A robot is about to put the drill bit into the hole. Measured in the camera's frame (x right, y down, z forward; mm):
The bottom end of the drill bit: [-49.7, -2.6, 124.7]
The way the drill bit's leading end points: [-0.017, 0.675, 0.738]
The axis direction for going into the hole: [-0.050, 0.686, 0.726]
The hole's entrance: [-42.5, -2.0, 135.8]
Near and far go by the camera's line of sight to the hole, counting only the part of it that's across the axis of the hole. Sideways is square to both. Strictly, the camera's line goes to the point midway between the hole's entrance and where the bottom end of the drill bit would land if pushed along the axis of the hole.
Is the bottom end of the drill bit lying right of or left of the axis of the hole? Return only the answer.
Left
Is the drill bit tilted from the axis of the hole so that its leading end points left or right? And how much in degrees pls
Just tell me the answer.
Right, 2 degrees
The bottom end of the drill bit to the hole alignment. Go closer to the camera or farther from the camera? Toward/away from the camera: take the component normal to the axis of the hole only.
Farther
